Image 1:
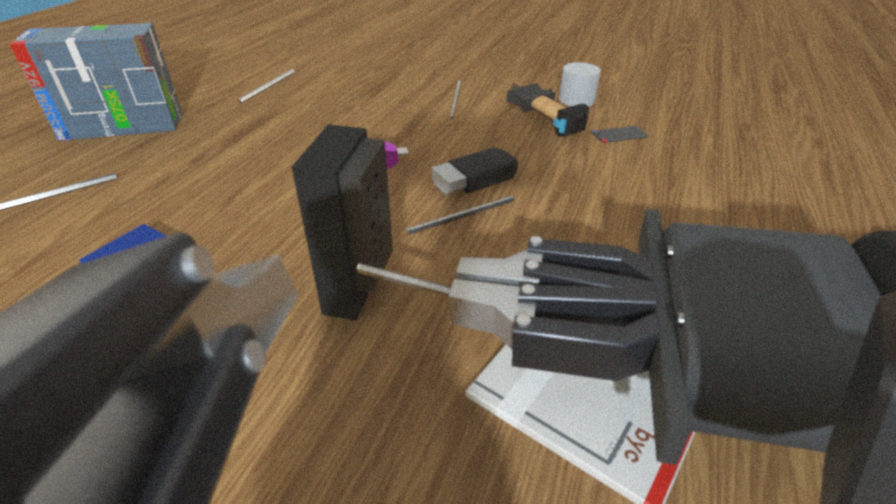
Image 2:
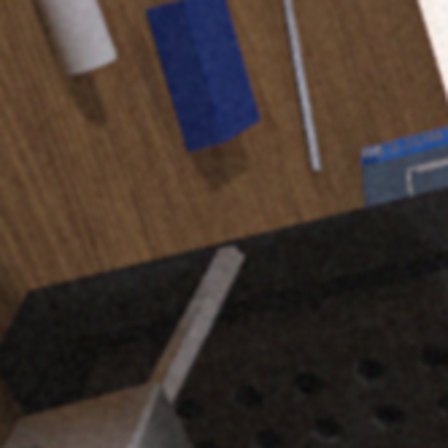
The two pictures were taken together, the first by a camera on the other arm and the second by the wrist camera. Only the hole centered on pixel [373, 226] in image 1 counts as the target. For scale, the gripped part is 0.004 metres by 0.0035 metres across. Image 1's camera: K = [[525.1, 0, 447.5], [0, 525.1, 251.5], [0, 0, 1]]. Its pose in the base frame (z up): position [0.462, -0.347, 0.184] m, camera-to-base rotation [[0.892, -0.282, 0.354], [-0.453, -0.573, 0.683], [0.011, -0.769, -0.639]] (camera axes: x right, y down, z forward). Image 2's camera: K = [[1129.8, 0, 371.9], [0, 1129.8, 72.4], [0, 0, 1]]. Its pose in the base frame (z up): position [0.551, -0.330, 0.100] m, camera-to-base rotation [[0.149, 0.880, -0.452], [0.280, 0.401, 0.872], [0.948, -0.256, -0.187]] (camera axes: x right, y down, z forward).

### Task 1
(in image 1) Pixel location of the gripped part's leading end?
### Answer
(358, 267)

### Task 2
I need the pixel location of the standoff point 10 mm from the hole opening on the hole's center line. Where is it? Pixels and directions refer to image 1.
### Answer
(396, 229)

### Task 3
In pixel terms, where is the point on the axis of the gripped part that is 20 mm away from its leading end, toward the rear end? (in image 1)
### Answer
(407, 280)

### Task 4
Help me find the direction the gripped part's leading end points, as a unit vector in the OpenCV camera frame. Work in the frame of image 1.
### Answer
[-0.96, -0.25, 0.07]

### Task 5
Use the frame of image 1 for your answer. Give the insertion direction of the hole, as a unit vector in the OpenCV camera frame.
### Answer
[-0.98, -0.14, 0.15]

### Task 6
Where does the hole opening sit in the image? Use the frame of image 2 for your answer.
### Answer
(308, 385)

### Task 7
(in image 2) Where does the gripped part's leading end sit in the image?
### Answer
(231, 257)

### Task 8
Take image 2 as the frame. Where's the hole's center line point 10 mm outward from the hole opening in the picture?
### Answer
(300, 436)

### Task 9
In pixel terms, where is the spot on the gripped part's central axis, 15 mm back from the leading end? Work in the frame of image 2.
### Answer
(193, 330)

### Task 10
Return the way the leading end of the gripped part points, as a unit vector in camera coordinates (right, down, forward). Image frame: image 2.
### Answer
[0.19, -0.45, 0.87]

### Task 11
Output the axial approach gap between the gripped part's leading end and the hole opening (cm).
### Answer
0.2

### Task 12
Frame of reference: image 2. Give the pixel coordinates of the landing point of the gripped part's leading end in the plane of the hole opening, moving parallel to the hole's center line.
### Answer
(233, 248)

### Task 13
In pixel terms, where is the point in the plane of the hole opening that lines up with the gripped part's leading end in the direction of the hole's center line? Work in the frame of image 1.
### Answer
(353, 266)

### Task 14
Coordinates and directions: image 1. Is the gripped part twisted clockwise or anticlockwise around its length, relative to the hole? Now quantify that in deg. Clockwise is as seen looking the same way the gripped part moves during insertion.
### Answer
Can't tell exactly from this view: somewhere between 21 degrees clockwise and 8 degrees anticlockwise. I'd look again from closer, or from another side.

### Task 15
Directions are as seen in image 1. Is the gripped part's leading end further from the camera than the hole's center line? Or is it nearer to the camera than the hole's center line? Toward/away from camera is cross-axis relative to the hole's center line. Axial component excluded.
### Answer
nearer

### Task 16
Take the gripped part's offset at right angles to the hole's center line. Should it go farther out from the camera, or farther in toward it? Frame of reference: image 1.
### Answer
Farther out from the camera, 18 mm.

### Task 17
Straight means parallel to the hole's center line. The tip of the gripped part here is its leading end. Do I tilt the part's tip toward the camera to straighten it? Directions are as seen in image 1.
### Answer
No.

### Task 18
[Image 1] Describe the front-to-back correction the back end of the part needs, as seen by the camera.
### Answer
Leaning toward the camera

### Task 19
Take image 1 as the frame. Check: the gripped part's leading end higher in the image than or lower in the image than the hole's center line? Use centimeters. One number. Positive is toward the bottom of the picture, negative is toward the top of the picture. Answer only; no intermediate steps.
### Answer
1.8

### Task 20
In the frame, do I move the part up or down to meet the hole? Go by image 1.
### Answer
up
